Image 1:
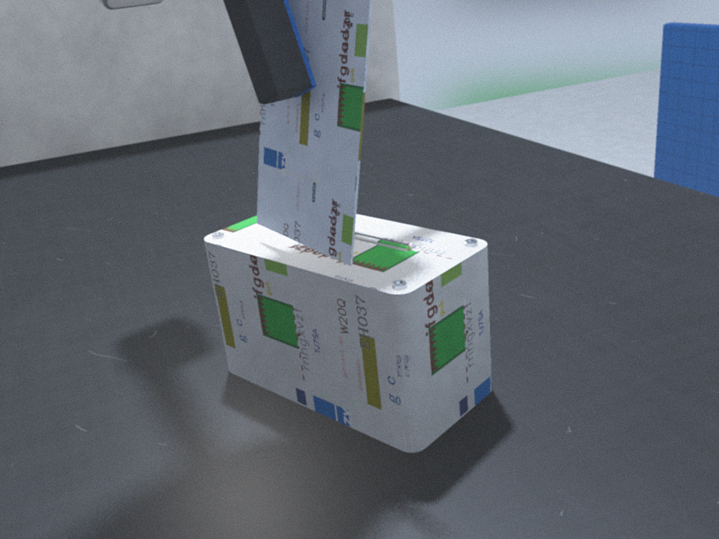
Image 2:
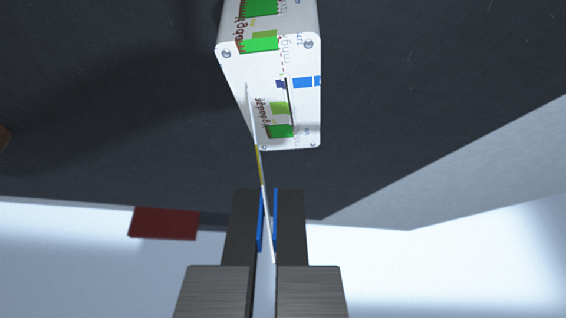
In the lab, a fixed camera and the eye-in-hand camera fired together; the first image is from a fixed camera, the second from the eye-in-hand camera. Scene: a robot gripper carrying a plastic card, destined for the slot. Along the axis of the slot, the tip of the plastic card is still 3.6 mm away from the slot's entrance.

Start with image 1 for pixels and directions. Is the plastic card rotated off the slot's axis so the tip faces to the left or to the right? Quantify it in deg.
left, 10°

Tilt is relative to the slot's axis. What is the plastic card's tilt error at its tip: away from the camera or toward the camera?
The tip is off by 4° toward the camera.

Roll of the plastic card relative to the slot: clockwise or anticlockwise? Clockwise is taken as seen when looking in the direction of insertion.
clockwise

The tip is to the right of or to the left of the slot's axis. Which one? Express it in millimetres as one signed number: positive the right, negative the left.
-17.6

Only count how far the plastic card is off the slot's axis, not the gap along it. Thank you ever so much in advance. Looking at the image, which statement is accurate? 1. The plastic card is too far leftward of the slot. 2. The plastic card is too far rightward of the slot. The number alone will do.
1

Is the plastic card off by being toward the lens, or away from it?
Toward the lens, 15.8 mm.

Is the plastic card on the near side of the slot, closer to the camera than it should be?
Yes

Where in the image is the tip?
[301, 243]

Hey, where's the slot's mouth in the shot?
[349, 231]

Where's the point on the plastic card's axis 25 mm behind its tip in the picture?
[304, 172]

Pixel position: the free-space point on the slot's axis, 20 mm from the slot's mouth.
[343, 179]

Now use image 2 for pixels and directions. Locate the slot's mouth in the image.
[290, 110]

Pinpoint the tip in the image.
[253, 117]

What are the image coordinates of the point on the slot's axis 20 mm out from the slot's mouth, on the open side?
[290, 137]

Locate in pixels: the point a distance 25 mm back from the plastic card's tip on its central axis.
[258, 152]

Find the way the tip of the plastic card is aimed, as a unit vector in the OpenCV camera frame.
[-0.18, -0.90, 0.41]

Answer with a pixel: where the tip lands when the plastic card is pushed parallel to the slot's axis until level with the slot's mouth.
[253, 112]

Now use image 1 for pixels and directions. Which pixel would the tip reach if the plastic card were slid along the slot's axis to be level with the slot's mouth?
[302, 253]
